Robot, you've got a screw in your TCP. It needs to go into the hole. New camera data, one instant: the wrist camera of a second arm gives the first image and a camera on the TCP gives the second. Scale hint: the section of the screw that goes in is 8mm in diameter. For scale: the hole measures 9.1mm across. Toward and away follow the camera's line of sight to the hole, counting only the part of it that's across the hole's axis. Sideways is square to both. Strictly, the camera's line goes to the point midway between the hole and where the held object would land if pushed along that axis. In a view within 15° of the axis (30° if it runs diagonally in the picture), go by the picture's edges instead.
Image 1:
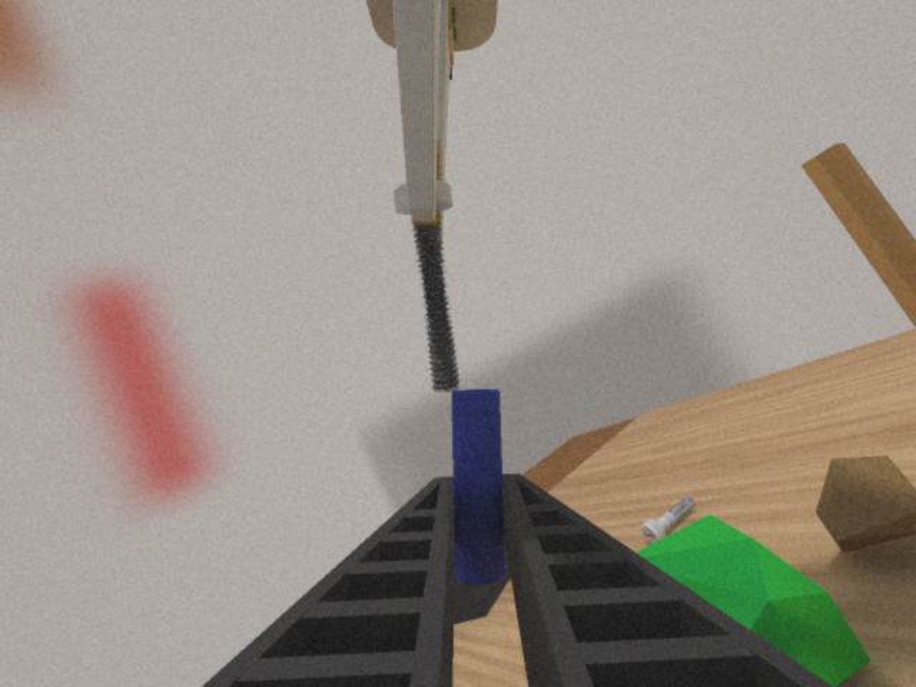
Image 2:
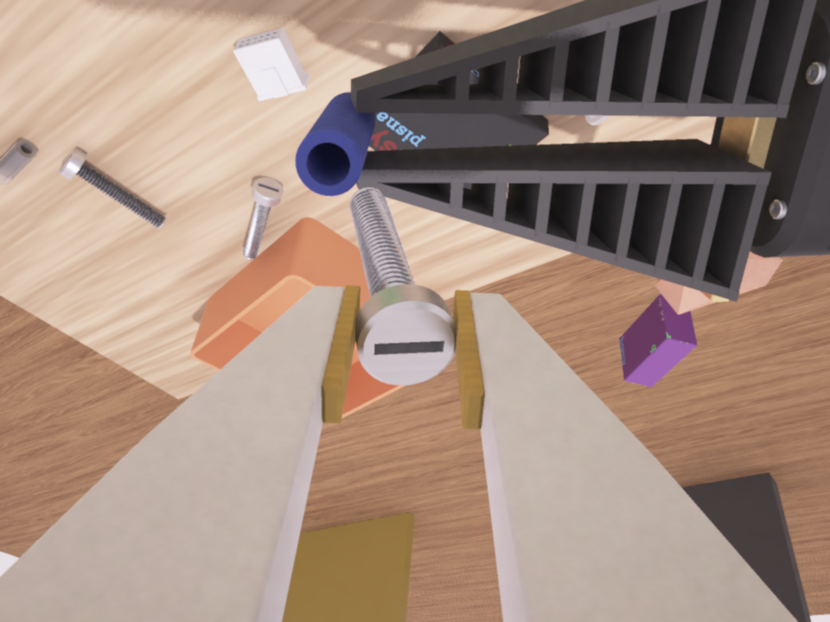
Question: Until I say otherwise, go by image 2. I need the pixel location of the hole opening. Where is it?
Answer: (328, 164)

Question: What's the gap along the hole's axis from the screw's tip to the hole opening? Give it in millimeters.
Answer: 1 mm

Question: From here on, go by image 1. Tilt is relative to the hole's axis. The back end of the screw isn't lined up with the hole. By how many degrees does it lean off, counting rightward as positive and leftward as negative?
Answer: -5.6°

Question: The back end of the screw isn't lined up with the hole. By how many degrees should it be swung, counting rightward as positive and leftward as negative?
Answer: +5.6°

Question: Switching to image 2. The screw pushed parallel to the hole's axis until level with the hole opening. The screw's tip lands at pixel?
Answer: (368, 202)

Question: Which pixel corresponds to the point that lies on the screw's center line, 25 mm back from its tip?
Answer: (383, 257)

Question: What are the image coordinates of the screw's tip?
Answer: (368, 203)

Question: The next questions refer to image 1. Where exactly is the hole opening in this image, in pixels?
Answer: (475, 390)

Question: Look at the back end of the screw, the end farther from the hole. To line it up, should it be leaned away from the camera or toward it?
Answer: Away

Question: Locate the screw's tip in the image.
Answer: (446, 389)

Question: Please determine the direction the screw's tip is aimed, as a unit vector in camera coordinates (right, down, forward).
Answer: [0.12, 0.99, 0.07]

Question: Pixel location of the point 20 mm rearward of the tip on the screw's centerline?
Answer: (437, 315)

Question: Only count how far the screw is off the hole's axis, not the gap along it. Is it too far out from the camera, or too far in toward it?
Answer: Too far in toward the camera, 8 mm.

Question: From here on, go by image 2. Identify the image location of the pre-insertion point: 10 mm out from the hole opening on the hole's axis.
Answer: (322, 177)

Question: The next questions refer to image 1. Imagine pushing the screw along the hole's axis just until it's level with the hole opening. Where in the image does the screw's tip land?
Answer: (446, 392)

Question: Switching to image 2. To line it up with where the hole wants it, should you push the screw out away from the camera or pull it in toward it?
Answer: Pull in

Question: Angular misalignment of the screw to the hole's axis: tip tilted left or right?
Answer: left

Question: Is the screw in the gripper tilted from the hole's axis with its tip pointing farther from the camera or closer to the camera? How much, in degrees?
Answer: 1.9° closer

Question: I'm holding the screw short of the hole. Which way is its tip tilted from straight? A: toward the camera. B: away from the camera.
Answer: A
